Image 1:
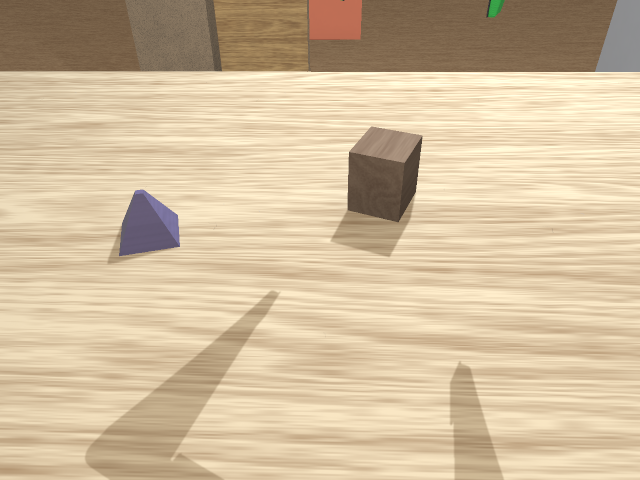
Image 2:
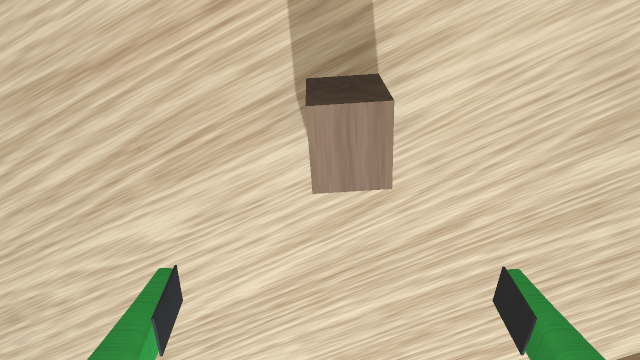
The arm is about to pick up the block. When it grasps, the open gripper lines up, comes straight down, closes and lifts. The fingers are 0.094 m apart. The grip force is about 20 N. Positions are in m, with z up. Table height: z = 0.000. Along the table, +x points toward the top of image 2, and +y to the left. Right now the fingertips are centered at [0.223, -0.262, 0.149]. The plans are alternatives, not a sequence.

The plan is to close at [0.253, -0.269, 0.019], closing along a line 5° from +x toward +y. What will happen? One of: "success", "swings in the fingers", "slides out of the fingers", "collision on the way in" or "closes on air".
collision on the way in

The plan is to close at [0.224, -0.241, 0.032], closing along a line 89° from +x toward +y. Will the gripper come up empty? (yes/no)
yes

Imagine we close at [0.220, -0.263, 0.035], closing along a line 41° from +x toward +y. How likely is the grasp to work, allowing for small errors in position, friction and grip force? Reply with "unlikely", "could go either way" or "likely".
could go either way

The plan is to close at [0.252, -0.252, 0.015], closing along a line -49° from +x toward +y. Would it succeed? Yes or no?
No

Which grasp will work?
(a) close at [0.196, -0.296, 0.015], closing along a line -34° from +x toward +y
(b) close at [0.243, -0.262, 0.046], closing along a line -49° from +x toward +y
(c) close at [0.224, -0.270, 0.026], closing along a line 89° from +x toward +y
(c)

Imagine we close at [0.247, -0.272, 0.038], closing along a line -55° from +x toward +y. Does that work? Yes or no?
No
